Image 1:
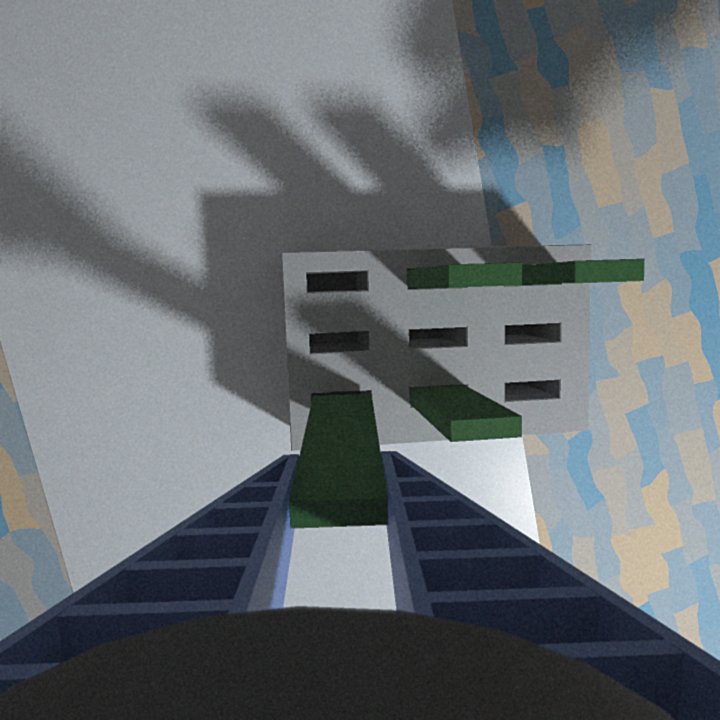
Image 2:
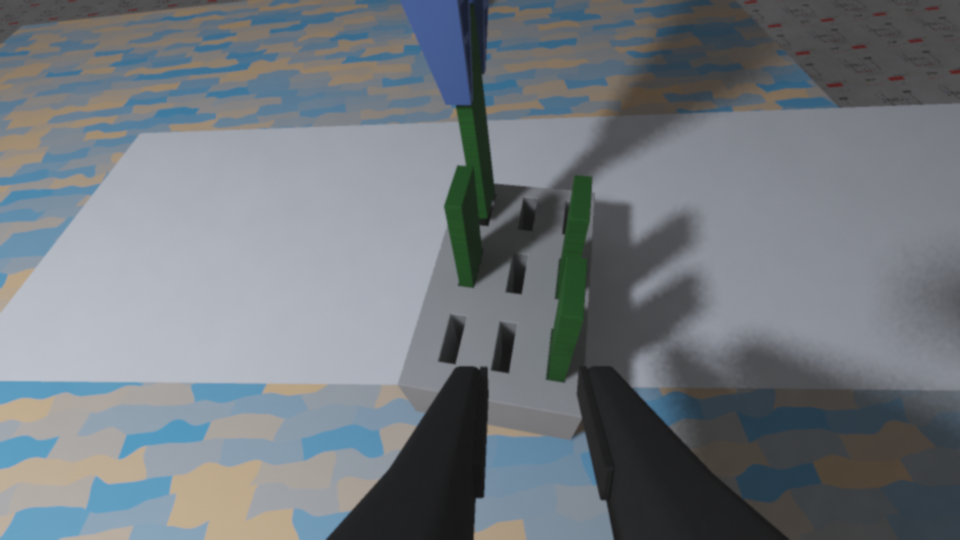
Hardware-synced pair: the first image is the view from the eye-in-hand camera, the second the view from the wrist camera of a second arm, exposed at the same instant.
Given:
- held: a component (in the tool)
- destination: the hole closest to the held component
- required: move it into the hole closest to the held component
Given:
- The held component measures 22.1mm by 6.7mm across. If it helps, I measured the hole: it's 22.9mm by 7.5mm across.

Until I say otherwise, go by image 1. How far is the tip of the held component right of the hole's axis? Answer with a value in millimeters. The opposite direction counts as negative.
0
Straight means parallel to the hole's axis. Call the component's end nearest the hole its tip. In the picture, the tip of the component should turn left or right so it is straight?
left
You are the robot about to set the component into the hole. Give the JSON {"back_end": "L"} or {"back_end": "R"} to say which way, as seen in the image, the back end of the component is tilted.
{"back_end": "L"}
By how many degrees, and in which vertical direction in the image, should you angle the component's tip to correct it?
5° down
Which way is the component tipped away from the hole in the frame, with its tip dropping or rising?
rising
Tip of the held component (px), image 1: [342, 403]
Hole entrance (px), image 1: [341, 401]
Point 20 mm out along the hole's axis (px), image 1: [347, 412]
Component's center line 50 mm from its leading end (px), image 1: [341, 450]
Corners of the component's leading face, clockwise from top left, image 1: [312, 395], [371, 393], [372, 410], [313, 412]
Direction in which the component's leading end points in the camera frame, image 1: [-0.02, -0.20, 0.98]
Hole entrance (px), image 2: [485, 208]
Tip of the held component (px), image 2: [485, 204]
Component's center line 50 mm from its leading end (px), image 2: [473, 116]
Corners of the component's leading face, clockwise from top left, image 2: [483, 191], [495, 191], [487, 218], [474, 218]
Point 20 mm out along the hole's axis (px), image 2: [483, 181]
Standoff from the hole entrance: 3 mm
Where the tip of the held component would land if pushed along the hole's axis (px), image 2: [485, 208]
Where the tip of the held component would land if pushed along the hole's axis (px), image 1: [341, 401]
